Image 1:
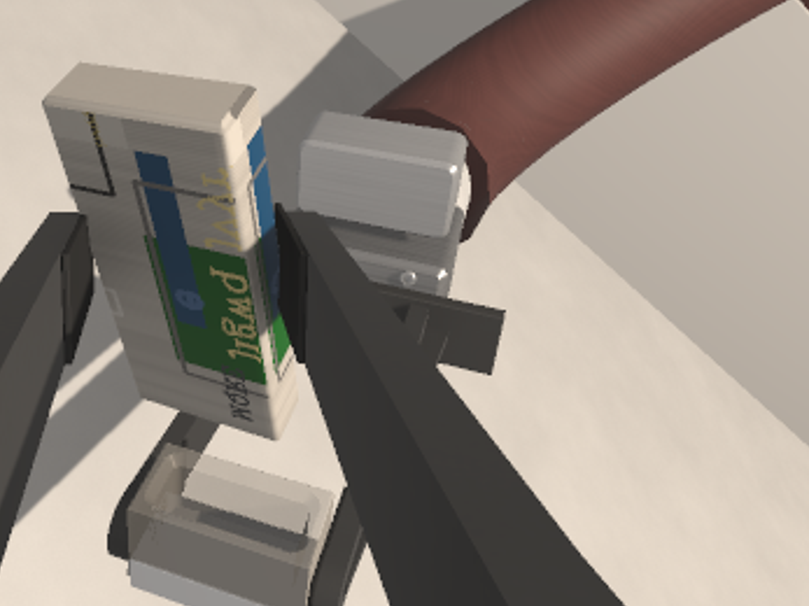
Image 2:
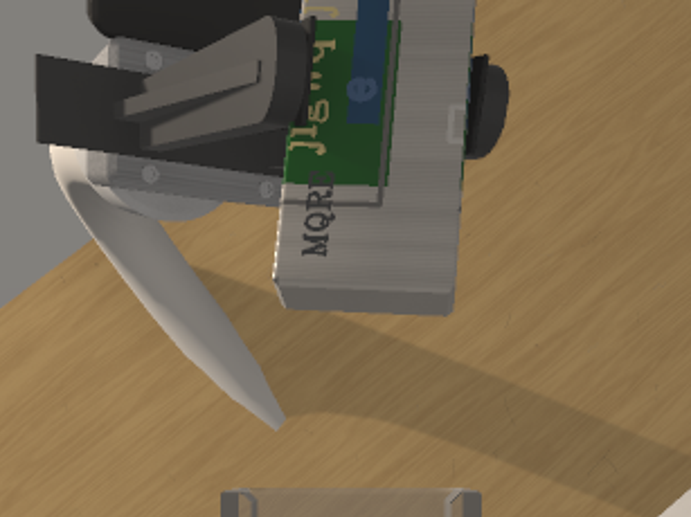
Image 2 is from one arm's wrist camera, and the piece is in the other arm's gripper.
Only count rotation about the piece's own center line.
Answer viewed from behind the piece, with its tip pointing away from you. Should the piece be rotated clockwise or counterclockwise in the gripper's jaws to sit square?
Counterclockwise
